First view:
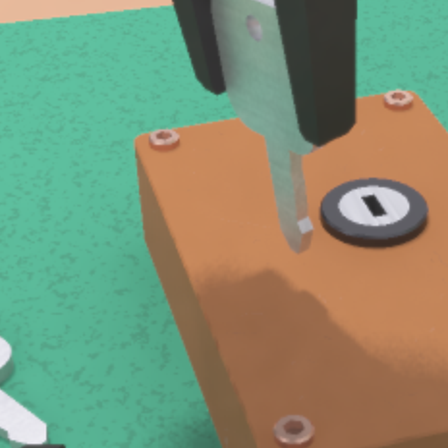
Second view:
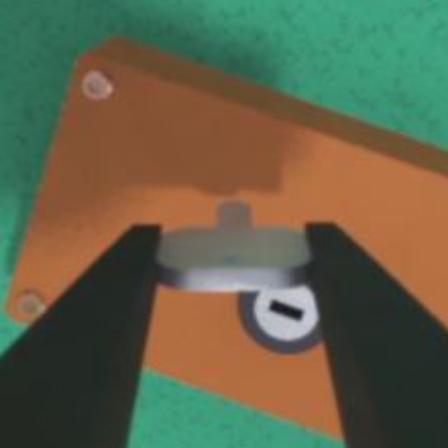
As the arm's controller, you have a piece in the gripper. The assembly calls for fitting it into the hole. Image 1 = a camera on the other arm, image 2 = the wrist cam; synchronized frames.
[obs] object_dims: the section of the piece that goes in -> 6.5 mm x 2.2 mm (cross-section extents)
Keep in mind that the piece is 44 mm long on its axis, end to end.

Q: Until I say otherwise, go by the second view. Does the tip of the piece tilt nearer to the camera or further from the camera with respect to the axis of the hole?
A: Further
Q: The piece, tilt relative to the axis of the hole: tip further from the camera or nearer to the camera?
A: Further
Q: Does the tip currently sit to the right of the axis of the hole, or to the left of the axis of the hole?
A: Left
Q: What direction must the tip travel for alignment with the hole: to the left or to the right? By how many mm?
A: 14.7 mm right
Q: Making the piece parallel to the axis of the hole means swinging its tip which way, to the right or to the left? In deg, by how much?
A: 5.7 deg right
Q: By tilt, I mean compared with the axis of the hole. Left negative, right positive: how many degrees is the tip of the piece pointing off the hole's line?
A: -5.7°
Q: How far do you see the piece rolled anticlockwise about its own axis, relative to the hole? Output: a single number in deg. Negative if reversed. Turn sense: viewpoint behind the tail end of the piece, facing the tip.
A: 19.2
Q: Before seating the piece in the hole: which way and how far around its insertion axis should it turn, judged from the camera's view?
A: clockwise 19.2°
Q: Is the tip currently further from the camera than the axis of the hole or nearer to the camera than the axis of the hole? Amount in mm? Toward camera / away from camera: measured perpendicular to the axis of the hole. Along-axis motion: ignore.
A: 20.4 mm nearer
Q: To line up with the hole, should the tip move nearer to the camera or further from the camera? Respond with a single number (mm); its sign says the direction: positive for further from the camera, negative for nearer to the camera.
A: 20.4
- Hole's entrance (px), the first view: (374, 205)
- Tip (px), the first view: (300, 249)
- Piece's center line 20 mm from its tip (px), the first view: (282, 139)
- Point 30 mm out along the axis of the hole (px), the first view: (378, 52)
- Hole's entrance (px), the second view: (286, 310)
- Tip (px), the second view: (233, 206)
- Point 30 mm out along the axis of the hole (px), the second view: (274, 383)
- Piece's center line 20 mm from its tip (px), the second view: (233, 235)
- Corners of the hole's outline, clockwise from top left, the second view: (272, 298), (305, 310), (300, 322), (267, 310)
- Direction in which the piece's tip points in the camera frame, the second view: [0.01, -0.14, 0.99]
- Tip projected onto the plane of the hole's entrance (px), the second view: (236, 196)
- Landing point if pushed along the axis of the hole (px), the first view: (300, 279)
